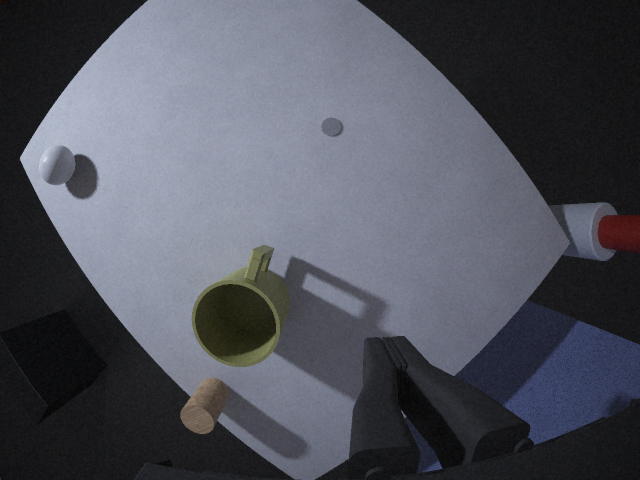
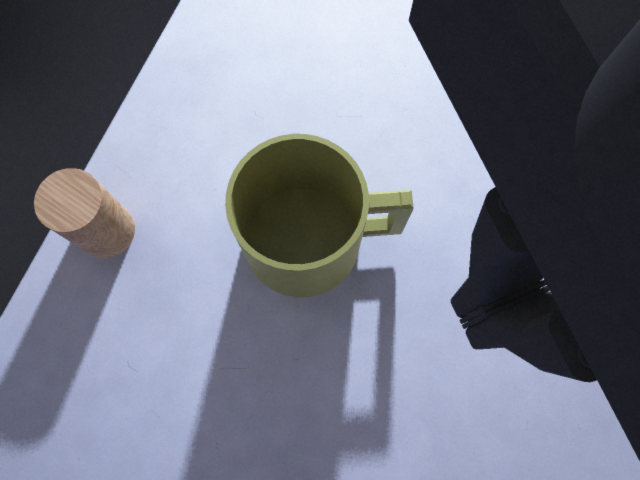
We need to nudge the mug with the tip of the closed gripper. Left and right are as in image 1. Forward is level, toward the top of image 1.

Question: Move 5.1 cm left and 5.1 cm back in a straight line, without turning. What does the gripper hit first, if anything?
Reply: Nothing
